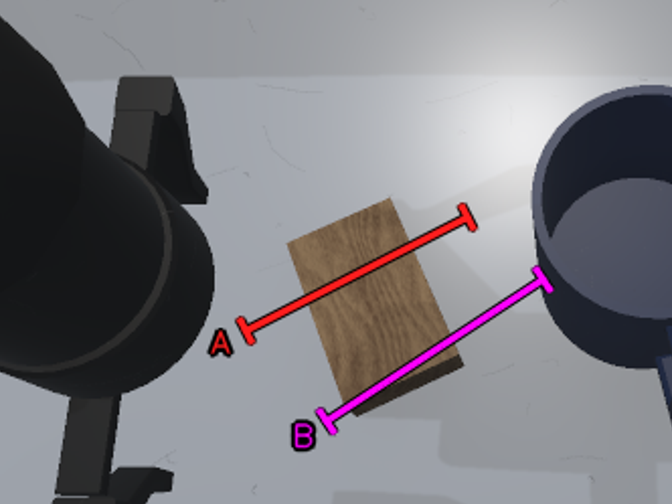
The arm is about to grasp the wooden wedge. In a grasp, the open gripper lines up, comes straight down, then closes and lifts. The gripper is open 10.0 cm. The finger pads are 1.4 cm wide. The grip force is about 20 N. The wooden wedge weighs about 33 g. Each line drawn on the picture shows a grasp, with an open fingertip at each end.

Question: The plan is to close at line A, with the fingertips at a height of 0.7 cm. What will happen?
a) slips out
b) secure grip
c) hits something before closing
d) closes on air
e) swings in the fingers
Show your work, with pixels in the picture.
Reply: Open fingertips: (245, 330) and (467, 217)
Way in: clear.
The fingers overlap it by 0.6 cm from their tips.
Width at the pads: 4.6 cm
Once gripped, the pads press on it head-on.
Weight: about 33 g
Center of mass: (380, 322), 2.3 cm horizontally from the middle of where it's gripped
The pads can hold that.
Answer: b
